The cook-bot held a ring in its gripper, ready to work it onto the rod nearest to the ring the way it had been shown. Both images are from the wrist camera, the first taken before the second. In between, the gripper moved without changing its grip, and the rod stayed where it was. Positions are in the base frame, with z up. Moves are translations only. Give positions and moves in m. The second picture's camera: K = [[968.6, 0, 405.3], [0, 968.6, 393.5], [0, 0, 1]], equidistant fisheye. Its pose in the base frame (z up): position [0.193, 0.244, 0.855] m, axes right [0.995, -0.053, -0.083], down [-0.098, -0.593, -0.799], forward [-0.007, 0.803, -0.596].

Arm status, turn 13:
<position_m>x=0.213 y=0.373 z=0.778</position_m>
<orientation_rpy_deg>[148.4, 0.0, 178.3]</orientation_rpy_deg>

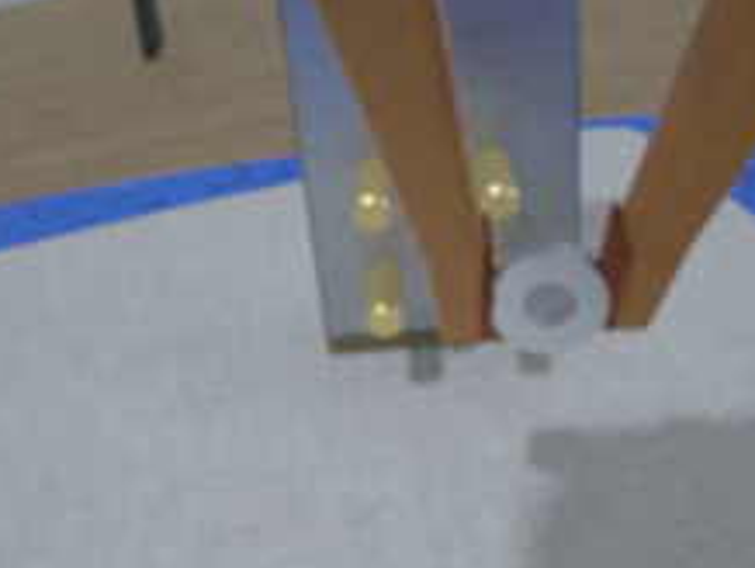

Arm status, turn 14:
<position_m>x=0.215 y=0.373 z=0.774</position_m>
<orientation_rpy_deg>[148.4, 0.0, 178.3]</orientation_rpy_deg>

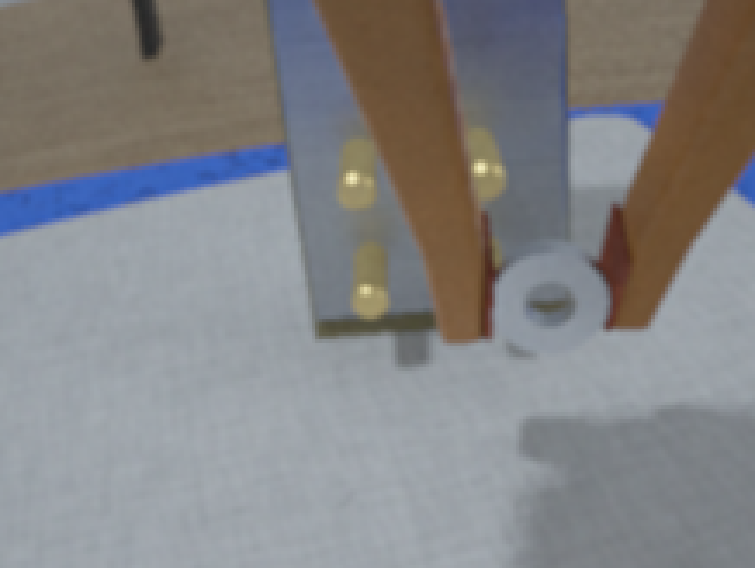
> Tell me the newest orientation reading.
[148.4, 0.0, 178.3]

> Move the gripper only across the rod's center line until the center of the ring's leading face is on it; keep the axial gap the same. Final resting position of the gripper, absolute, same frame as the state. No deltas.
x=0.209 y=0.373 z=0.776

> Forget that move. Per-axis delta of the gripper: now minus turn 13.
x=0.002 y=0.000 z=-0.004
